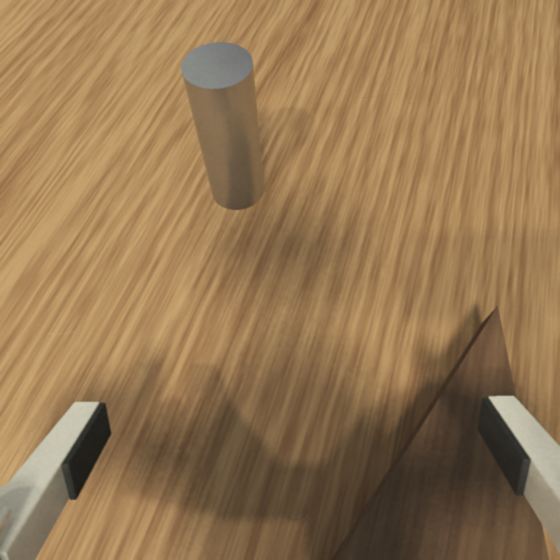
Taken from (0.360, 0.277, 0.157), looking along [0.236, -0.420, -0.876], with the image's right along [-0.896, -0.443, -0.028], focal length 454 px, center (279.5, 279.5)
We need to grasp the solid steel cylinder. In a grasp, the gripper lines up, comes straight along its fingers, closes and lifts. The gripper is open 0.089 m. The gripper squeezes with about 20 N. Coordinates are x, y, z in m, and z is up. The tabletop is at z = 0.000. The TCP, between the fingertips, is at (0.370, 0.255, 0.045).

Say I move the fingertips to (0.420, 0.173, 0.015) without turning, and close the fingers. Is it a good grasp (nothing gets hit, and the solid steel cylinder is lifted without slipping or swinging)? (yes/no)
no

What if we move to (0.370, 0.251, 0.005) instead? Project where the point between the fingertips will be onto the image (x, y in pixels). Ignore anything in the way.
(297, 432)

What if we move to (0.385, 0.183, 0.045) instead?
(348, 185)

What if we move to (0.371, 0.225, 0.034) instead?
(334, 327)

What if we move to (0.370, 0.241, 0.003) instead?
(310, 404)
